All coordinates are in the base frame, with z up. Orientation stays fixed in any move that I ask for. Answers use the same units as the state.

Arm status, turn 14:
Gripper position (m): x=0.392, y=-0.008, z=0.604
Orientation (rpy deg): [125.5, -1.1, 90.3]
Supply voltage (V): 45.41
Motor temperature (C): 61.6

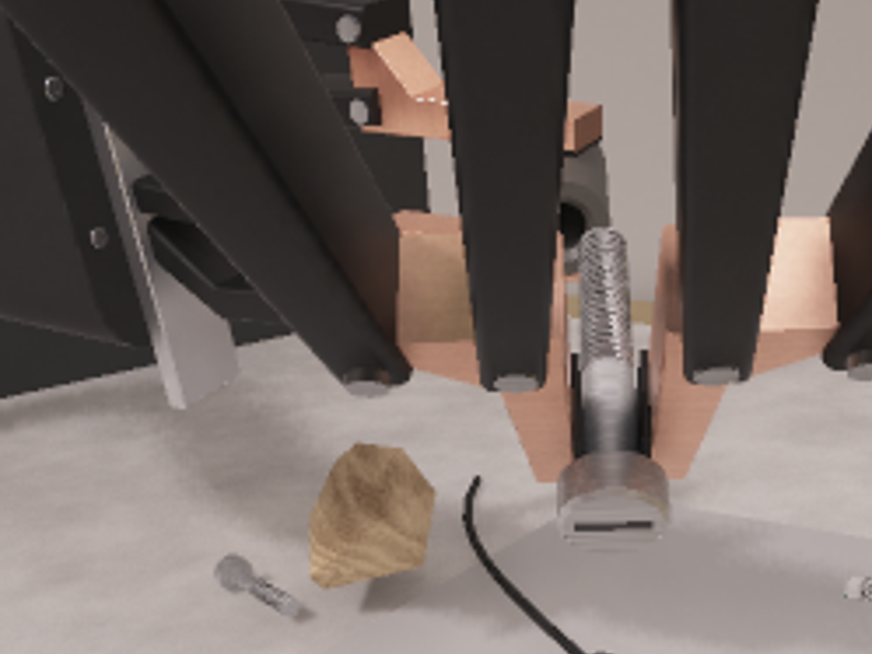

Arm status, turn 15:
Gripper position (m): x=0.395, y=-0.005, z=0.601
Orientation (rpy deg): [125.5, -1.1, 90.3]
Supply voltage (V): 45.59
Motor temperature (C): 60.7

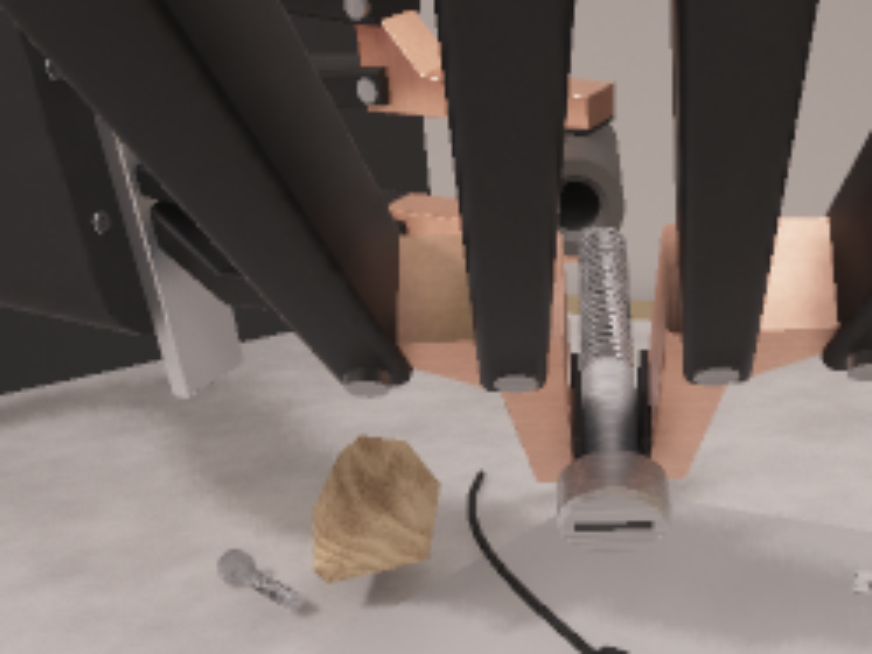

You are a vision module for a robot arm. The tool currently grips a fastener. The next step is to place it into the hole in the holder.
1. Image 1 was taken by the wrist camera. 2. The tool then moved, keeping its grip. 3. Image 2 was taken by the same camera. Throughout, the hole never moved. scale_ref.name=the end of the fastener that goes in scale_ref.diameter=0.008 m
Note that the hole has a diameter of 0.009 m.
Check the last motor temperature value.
60.7 C
